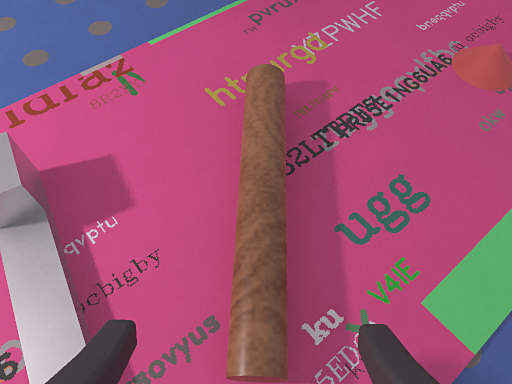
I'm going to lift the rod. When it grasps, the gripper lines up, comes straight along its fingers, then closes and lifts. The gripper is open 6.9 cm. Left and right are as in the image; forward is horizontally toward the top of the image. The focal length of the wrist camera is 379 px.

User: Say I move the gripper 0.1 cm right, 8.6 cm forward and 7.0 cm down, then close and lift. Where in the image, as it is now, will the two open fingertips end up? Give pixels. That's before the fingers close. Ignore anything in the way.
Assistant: [191, 204] and [309, 207]

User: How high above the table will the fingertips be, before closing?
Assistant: 0.6 cm

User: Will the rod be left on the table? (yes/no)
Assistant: no

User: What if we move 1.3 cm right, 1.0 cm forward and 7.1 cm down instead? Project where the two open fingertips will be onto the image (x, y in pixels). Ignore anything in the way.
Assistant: [202, 342] and [344, 344]
